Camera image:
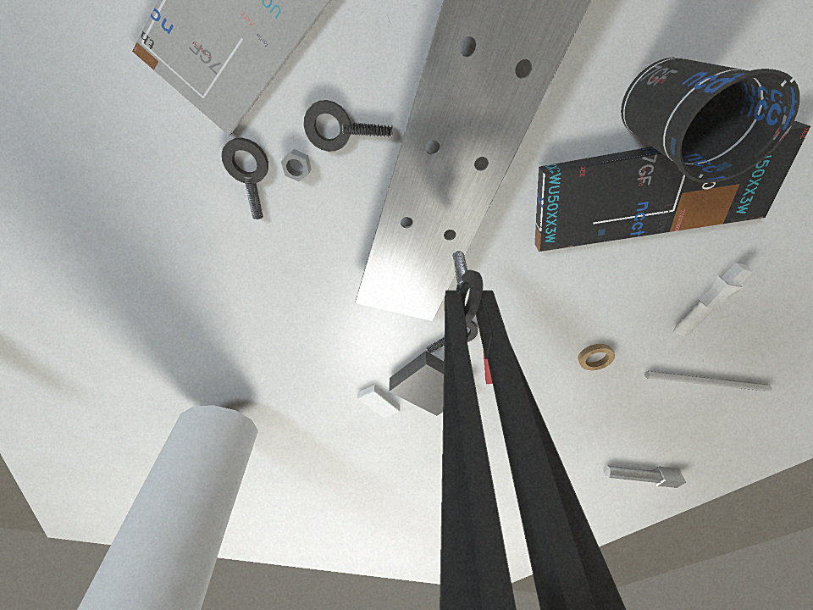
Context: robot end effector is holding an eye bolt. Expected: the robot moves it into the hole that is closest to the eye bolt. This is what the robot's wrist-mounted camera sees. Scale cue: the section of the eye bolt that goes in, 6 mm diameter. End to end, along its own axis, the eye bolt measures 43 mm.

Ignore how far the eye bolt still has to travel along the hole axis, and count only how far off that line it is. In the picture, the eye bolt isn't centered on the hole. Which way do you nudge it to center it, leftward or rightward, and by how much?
Leftward, 2.2 mm
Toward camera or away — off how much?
4.6 mm toward the camera.
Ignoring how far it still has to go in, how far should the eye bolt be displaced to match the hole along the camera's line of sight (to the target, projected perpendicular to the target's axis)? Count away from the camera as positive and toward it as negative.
+4.6 mm
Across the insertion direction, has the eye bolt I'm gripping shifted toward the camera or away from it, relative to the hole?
It has shifted toward the camera.
